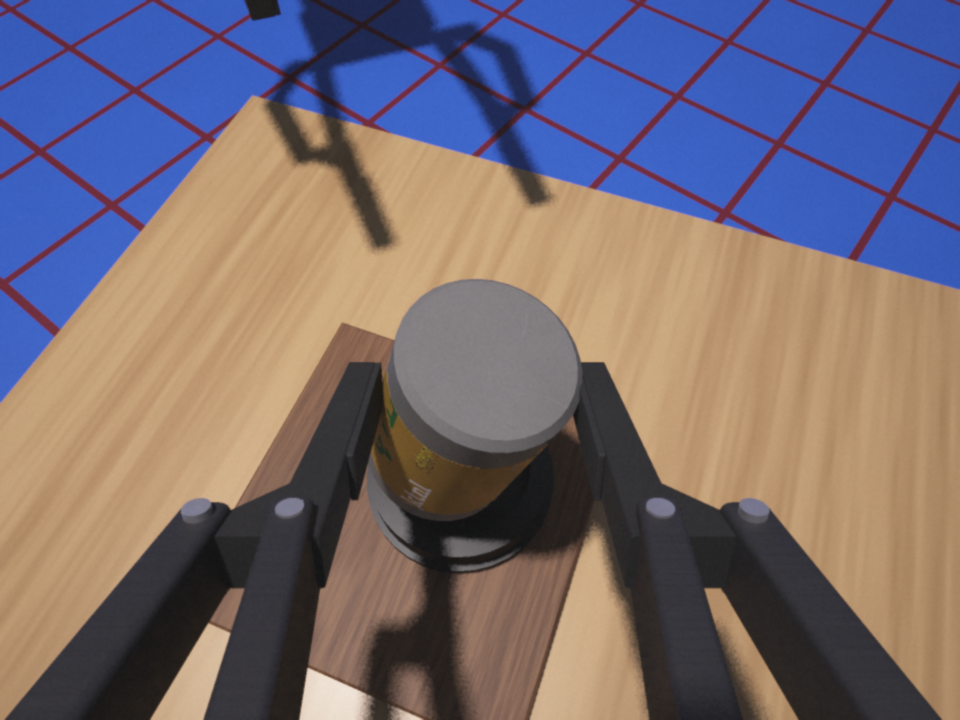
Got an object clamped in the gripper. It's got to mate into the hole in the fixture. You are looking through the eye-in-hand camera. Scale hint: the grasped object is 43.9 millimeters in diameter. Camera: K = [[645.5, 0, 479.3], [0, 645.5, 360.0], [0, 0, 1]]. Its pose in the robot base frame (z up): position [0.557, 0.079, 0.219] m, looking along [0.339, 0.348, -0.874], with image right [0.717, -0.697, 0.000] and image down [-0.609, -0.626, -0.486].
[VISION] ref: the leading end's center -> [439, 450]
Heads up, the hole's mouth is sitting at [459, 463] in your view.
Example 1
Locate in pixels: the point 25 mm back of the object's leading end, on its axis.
[457, 418]
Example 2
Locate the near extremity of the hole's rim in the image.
[468, 534]
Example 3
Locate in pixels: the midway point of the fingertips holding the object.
[476, 382]
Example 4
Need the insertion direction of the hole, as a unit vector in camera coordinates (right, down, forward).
[0.00, 0.49, 0.87]
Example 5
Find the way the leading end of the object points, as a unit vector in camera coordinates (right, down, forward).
[-0.25, 0.46, 0.85]
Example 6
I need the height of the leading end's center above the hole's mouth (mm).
15.5 mm
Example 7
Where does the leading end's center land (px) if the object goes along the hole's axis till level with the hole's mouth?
[442, 467]
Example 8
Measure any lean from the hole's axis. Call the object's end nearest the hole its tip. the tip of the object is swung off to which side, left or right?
left
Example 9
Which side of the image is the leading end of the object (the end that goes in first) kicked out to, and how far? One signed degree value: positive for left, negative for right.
14°
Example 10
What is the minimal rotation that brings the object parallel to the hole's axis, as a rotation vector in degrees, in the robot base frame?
[-11, -10, 0]
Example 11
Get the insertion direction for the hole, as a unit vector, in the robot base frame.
[0.00, 0.00, -1.00]
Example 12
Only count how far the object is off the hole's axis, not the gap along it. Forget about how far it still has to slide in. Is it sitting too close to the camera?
Yes
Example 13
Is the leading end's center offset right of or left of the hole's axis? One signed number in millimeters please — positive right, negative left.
-5.7
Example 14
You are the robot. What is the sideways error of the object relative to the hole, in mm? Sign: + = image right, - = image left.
-5.7 mm
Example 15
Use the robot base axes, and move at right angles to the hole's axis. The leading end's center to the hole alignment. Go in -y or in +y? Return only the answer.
-y
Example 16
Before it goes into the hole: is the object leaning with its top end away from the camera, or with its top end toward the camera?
toward
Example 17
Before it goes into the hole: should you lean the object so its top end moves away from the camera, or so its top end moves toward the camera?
away
